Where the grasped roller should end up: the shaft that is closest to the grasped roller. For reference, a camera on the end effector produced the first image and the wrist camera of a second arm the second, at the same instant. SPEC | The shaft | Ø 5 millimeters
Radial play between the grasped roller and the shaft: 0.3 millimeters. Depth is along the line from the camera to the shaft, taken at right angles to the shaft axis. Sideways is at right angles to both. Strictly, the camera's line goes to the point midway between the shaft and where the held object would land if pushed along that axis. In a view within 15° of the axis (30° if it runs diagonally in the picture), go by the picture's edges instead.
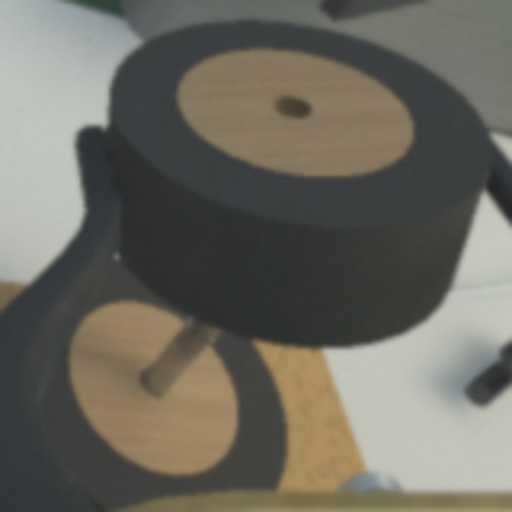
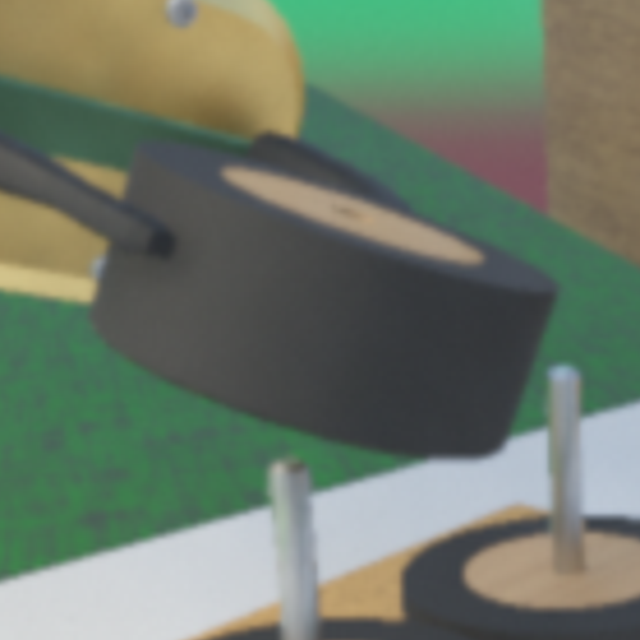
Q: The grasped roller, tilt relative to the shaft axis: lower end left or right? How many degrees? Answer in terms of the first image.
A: 21° right

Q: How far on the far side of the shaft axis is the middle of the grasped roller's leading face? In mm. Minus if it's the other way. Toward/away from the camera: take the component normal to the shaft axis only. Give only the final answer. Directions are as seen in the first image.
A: 3.5

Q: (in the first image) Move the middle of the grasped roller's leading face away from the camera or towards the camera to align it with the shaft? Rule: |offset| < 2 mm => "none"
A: Towards

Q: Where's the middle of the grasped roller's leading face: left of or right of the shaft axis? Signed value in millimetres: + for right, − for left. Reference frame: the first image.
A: -2.7

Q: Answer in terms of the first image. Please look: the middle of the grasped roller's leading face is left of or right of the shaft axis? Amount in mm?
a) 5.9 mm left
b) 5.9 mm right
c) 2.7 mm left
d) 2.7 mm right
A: c
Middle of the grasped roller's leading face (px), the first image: (269, 222)
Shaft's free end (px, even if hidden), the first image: (239, 285)
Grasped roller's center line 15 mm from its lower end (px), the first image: (285, 142)
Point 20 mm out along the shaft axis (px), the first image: (307, 209)
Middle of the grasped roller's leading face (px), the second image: (301, 382)
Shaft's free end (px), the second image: (288, 461)
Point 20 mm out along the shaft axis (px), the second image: (274, 302)
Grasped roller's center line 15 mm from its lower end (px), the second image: (339, 264)
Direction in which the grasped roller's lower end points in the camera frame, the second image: [-0.34, 0.92, 0.19]
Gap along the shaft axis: 10.8 mm
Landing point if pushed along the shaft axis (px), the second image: (308, 468)
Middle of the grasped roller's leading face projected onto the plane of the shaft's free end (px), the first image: (235, 262)

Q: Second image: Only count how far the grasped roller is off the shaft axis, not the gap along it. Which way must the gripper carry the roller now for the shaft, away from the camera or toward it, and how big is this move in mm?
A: Away from the camera, 3.7 mm.

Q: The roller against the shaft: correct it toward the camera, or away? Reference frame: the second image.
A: away
